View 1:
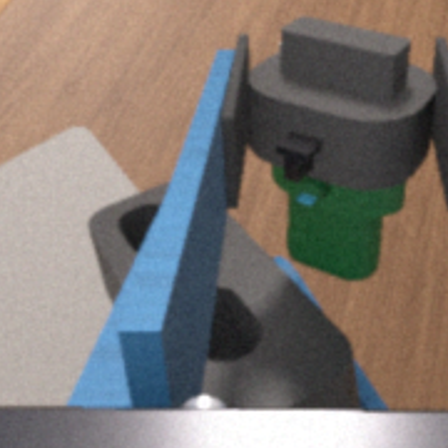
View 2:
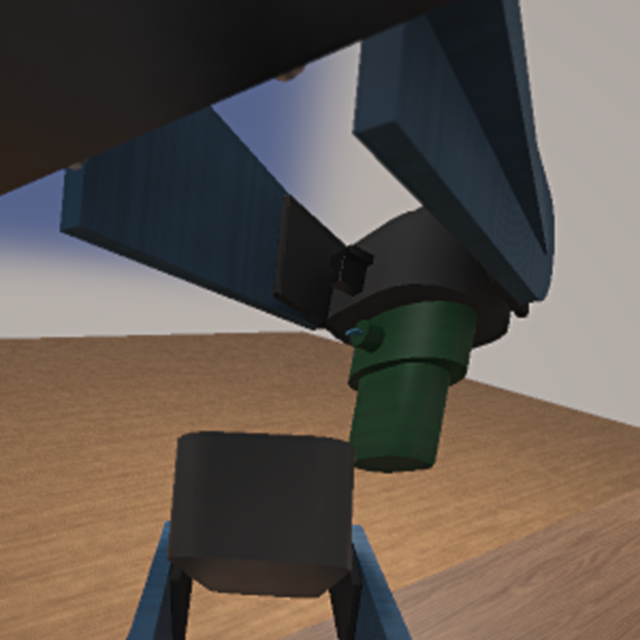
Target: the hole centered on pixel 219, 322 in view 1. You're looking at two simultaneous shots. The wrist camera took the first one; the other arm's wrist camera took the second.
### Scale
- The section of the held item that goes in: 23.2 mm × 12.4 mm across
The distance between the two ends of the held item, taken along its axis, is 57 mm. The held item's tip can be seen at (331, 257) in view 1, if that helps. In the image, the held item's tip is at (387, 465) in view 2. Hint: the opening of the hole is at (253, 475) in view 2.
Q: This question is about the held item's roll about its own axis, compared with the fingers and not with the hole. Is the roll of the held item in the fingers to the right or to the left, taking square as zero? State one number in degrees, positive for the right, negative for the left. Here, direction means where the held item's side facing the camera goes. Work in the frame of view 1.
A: -27
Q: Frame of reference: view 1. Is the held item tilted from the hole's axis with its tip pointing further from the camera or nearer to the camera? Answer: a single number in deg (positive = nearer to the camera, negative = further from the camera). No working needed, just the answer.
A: -2
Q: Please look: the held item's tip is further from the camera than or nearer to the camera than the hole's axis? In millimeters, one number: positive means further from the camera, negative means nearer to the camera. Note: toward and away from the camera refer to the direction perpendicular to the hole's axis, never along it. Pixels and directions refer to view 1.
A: 9.7
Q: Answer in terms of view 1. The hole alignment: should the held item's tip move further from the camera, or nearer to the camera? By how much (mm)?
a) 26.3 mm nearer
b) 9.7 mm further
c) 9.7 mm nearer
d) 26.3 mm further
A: c
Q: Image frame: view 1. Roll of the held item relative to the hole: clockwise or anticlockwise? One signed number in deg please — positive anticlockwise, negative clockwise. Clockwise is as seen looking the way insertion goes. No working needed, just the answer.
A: 31
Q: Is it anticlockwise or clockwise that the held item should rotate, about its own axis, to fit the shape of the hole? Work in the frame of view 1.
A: clockwise
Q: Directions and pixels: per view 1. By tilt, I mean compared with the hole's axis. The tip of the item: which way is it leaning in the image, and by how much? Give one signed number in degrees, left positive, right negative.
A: 9°
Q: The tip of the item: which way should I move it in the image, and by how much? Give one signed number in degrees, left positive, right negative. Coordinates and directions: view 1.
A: -9°
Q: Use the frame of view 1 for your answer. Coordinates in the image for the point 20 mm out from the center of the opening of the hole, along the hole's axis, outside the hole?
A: (203, 248)
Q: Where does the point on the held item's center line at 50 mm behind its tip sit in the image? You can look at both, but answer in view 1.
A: (343, 64)
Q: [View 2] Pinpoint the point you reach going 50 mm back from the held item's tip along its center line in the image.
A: (426, 249)
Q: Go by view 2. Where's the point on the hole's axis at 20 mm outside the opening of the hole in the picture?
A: (258, 391)
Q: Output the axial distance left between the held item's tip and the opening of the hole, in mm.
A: 3.4 mm
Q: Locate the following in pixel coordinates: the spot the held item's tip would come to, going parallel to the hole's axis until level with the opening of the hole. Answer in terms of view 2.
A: (387, 480)
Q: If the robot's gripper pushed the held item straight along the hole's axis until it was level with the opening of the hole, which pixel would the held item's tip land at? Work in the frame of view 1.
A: (333, 269)
